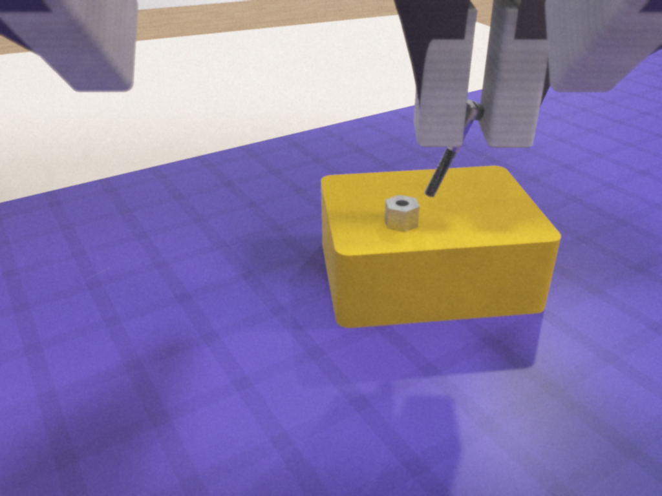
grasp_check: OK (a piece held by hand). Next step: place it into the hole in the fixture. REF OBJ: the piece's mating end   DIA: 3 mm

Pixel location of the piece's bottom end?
(428, 194)
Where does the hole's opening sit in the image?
(402, 203)
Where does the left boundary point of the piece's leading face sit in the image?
(423, 192)
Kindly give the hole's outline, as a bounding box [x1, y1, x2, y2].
[395, 199, 409, 206]
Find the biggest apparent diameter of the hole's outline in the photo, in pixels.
14
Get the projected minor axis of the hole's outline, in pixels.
6
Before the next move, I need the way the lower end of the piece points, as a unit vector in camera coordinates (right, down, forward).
[-0.34, 0.78, 0.52]
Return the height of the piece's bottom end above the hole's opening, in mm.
2
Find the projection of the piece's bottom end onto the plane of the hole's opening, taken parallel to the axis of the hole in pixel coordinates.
(428, 201)
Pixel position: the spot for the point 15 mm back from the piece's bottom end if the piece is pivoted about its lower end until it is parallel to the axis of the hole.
(433, 140)
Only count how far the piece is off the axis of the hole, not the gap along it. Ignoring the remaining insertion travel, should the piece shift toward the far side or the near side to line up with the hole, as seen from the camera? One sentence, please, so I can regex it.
It should shift toward the near side.
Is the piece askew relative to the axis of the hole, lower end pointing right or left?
left
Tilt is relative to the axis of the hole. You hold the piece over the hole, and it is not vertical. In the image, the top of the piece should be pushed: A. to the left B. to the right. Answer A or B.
A
